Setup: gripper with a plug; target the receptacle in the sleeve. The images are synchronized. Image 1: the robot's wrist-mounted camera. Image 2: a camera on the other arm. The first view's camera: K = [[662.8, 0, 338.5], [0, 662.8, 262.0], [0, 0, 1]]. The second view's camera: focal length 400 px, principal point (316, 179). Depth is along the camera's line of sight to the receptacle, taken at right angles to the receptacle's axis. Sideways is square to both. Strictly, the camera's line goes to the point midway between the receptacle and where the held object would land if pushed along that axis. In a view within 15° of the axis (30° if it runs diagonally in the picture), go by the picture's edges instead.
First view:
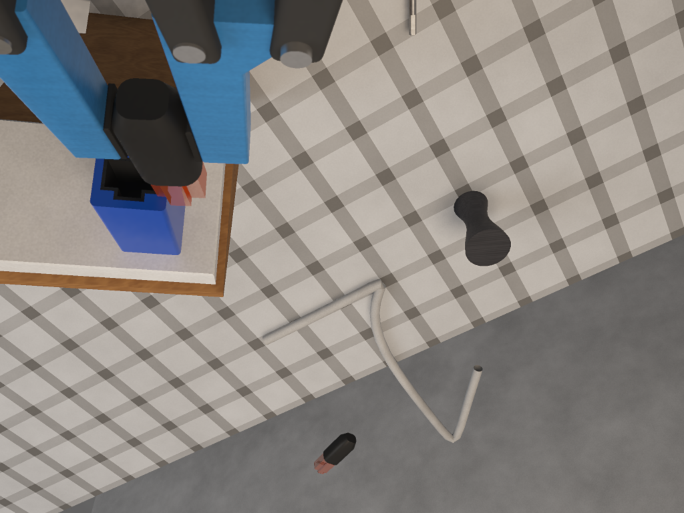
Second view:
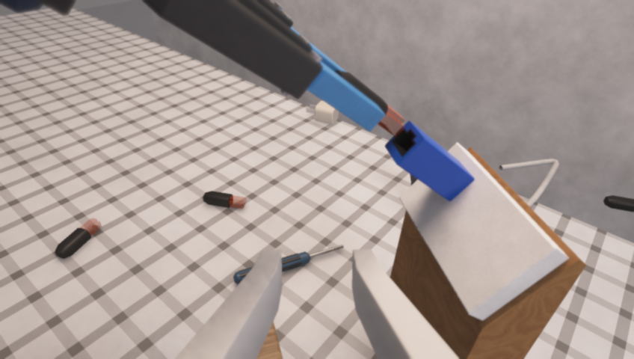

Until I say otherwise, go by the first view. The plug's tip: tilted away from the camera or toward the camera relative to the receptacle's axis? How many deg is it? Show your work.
If it were straight, the plug would be seen about 21° from end-on
It's seen about 23° from end-on
Its rear end leans 23 - 21 = 2° away from the camera, so its tip points toward the camera
Answer: toward, 2°

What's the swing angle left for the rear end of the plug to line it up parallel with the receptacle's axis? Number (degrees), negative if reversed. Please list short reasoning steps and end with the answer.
Tip at (182, 185)
30 mm back along its center line: (158, 132)
If it were straight, that would be at (170, 133)
The difference has a component of 11.5 px left
At about 4.99 px/mm, that's 11.5 / 4.99 = 2.3 mm
Its rear end leans asin(2.3 / 30) = 4° that way, so its tip points right
Answer: -4

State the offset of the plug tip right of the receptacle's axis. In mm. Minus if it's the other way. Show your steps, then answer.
Tip at (182, 185), receptacle at (131, 175)
Gap along the axis ≈ 0.6 mm
Pushed straight in, it lands at (182, 185)
Its miss has a component of 45.3 px right
Scale that way ≈ 4.14 px/mm
Offset = 45.3 / 4.14 = 10.9 mm
Answer: 10.9

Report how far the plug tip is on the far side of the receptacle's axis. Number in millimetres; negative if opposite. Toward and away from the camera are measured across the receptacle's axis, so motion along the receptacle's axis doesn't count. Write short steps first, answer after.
The first view: tip at (182, 185), receptacle at (131, 175)
The second view: tip at (395, 126), receptacle at (403, 142)
Let g be the gap along the axis, d the offset away from the first view's camera, and s the offset to the right in the first view
s ≈ 11.0 mm
In the first view it looks -6.5 mm out along the axis: 0.39 g + 0.92 d - 0.07 s = -6.5
In the second view it looks 8.1 mm out along the axis: 0.78 g - 0.13 d + 0.62 s = 8.1
Solving: g = 0.6 mm, d = -6.5 mm
Answer: -6.5
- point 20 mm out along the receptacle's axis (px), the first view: (117, 141)
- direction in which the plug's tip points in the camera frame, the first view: [-0.06, 0.24, 0.97]
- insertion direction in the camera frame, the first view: [-0.14, 0.24, 0.96]
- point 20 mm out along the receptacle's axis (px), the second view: (375, 121)
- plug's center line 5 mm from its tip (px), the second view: (389, 121)
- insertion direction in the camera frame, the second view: [0.74, 0.42, 0.53]
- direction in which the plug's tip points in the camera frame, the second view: [0.72, 0.37, 0.59]
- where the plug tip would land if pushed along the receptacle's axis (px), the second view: (396, 126)
